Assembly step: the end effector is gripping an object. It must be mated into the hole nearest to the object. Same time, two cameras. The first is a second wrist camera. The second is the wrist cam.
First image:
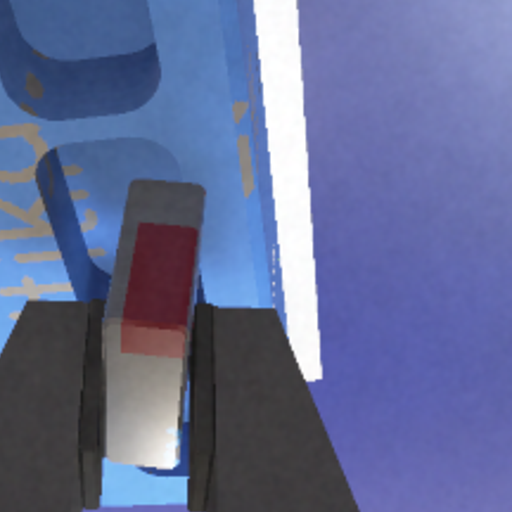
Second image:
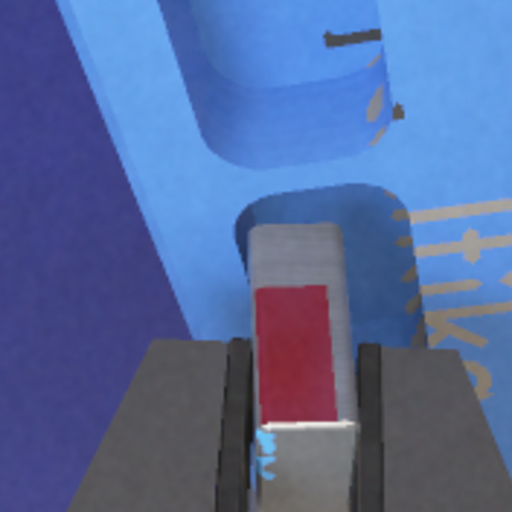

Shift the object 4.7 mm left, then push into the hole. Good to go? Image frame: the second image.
No. That move goes the wrong way. Swing the object's tail end 3° left and 2° closer to the camera, pivoting on its leading end. Twist it 11° counterclockwise, as seen from its tail end. Move the object 4.7 mm right. Then push it straight in.
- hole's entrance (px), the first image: [126, 247]
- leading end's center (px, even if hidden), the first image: [163, 259]
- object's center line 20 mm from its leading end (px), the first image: [145, 382]
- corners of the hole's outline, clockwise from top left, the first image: [24, 147], [173, 131], [211, 329], [89, 338]
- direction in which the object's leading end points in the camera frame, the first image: [0.12, -0.77, 0.62]
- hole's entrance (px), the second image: [339, 303]
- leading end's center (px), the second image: [293, 303]
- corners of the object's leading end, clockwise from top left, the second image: [253, 224], [337, 222], [327, 370], [255, 372]
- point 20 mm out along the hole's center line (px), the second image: [344, 467]
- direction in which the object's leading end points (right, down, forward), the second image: [-0.05, -0.86, 0.51]
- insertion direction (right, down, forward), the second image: [0.00, -0.84, 0.55]
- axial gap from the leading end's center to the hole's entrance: 0.8 mm
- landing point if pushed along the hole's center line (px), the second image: [293, 297]
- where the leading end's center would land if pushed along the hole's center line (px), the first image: [164, 254]
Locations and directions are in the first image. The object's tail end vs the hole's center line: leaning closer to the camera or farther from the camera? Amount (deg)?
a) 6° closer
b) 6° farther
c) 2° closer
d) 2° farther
c
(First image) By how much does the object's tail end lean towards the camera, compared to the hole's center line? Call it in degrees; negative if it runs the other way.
2
